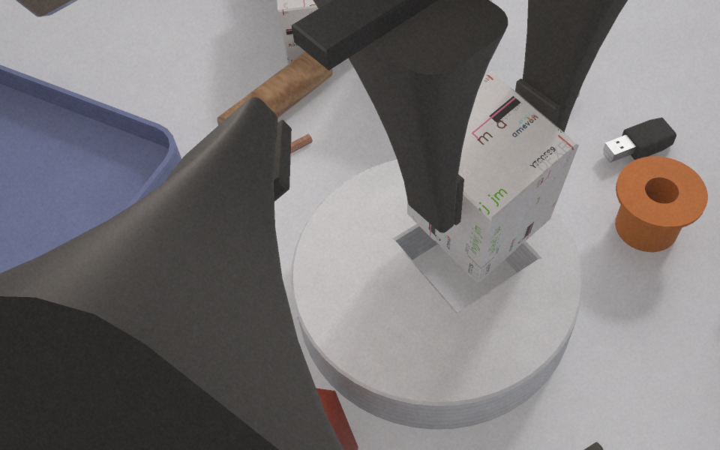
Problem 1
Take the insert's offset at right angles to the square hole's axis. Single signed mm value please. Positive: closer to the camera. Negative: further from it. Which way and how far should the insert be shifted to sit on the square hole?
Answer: 6.8

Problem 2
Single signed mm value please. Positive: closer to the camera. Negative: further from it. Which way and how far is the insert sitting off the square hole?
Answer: -6.8

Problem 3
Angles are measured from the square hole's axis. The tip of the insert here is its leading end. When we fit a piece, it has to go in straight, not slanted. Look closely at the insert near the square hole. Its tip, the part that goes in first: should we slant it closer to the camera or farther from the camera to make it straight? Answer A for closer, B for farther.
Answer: A

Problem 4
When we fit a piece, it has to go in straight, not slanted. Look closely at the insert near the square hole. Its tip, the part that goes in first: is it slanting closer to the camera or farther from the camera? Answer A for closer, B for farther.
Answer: B

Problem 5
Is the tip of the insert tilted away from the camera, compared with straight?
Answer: Yes

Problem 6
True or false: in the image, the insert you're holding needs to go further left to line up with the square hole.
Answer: True

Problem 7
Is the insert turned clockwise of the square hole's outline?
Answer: No.

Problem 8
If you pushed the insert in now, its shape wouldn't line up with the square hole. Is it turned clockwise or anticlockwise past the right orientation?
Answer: It's turned anticlockwise past it.
